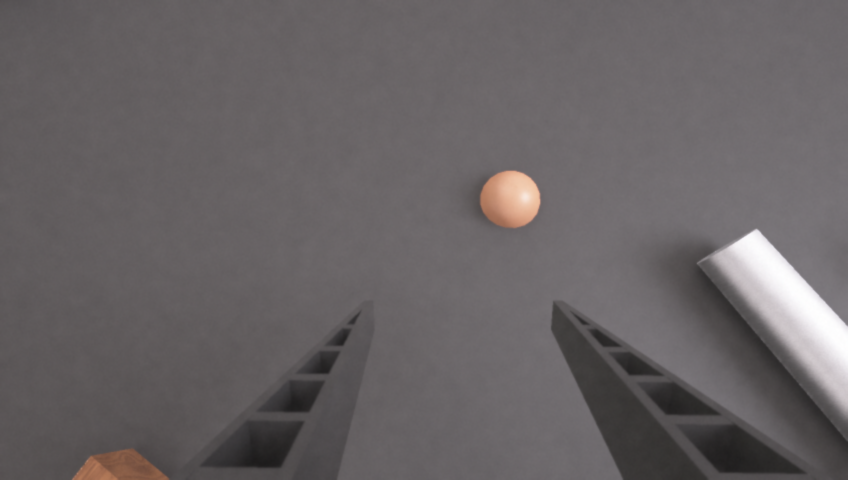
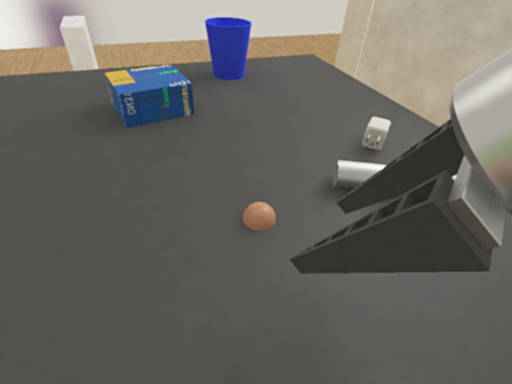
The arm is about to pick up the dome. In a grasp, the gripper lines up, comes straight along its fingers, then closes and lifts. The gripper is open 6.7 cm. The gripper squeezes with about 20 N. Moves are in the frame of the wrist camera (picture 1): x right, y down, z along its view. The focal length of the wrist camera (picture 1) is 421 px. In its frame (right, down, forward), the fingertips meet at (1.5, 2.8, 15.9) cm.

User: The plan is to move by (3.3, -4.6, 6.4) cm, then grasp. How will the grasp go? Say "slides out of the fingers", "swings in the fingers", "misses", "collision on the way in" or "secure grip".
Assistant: slides out of the fingers

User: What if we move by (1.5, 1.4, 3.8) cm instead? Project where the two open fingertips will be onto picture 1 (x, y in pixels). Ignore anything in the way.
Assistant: (414, 329) and (558, 330)

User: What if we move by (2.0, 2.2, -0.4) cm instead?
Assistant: (426, 377) and (609, 378)

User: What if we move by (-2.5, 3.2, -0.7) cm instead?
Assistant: (302, 405) and (487, 406)

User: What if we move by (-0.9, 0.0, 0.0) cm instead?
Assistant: (350, 315) and (528, 315)
